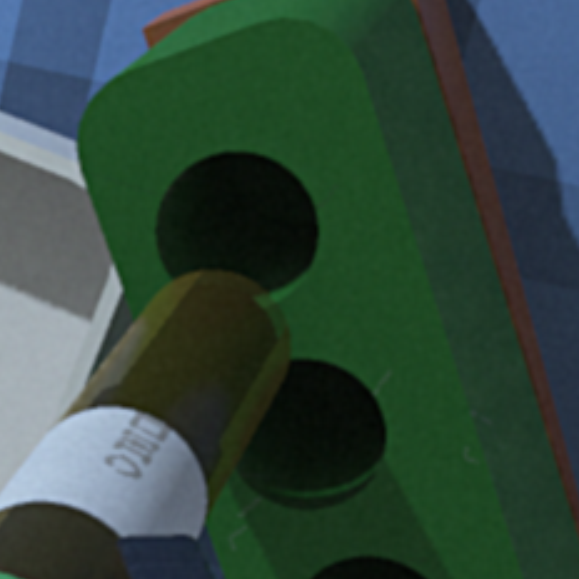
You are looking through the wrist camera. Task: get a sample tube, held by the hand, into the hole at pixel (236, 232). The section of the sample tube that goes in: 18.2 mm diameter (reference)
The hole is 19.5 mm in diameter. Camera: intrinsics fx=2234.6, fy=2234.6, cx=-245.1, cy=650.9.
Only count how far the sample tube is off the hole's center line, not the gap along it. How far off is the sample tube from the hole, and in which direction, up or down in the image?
12 mm down

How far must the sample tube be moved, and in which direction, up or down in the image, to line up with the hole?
12 mm up

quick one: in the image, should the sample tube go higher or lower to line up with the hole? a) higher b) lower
a
